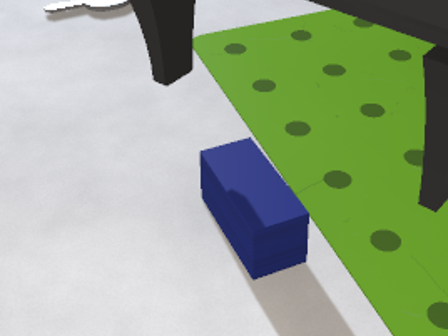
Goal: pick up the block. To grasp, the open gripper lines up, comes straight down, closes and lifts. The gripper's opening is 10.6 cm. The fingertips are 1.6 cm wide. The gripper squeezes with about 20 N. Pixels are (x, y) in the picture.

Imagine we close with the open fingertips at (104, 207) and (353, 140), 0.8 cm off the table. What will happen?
It's held firmly, and lifts cleanly.
